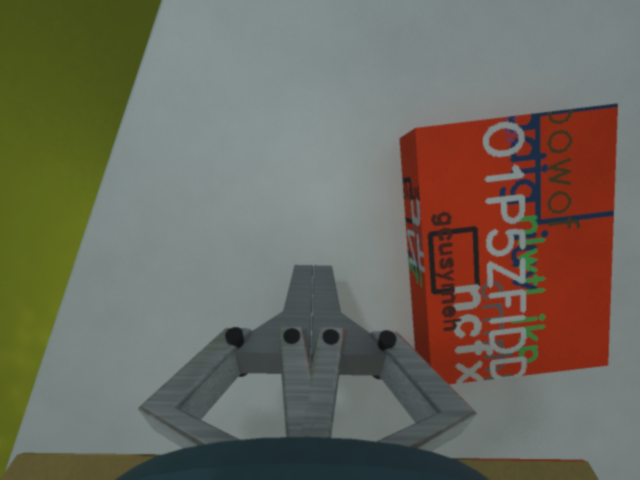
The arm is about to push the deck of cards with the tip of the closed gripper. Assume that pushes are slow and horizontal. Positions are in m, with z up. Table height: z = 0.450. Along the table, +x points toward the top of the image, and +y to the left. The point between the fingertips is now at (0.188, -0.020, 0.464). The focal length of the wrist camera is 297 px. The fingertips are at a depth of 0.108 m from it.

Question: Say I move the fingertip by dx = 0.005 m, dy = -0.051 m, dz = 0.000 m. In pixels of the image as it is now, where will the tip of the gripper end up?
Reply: (454, 260)

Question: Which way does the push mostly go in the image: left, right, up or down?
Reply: right

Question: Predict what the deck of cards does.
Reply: It slides along with almost no turn.
